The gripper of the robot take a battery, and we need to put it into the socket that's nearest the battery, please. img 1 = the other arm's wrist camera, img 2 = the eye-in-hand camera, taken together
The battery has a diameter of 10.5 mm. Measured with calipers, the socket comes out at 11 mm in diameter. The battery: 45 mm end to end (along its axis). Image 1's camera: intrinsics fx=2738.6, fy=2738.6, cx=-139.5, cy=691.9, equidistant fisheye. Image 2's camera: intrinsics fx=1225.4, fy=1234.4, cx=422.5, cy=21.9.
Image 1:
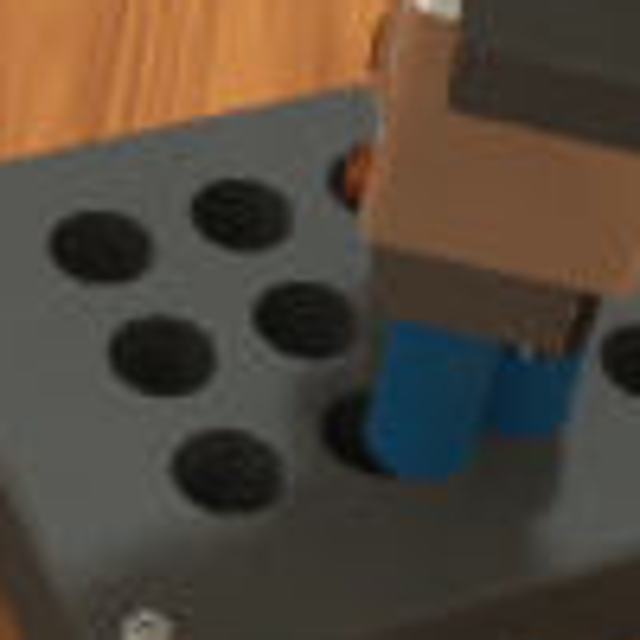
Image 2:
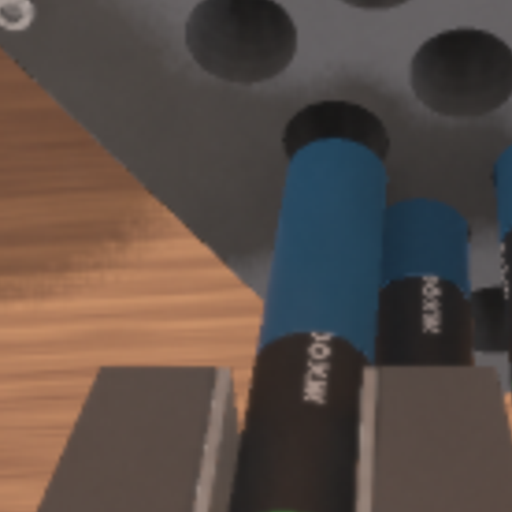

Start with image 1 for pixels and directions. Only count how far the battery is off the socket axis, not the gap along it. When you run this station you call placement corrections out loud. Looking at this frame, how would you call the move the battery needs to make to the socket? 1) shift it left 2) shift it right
1
